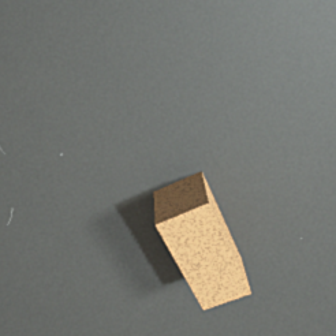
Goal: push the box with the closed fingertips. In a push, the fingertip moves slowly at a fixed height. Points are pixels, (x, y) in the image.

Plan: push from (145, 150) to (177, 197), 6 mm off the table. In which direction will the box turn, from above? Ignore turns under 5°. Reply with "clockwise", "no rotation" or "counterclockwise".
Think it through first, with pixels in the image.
In the image, it goes mostly down.
The center of mass is at (202, 242). Projected to the push's height, it's at (200, 231).
The push's line passes through the center of mass.
Pushing down, through the center of mass, slides it with almost no turn.
Answer: no rotation
